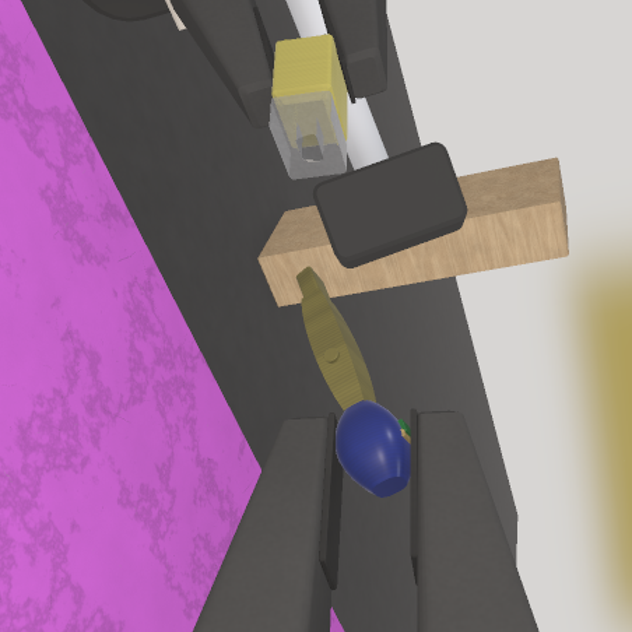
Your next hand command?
Tilt the gripped component's rear end 17.6° to the left and 4.7° further from the camera, pivoting on its tip. Roll it 12.4° clockwise, as seen from its rear end. Shift the gripped component 0.9 mm to the left and 3.0 mm nearer to the camera. Then push it straight in.
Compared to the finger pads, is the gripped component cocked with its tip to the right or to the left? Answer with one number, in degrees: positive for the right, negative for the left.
-19.2
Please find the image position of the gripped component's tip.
(308, 278)
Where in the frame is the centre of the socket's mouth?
(309, 148)
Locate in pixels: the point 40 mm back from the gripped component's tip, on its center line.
(384, 473)
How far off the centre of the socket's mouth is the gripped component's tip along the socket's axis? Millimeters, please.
27.5 mm
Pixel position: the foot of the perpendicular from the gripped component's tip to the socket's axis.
(303, 265)
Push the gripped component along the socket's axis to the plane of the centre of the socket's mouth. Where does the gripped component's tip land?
(313, 162)
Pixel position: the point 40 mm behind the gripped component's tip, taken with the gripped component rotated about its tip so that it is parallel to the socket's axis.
(300, 492)
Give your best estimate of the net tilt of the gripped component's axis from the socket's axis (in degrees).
18.2°
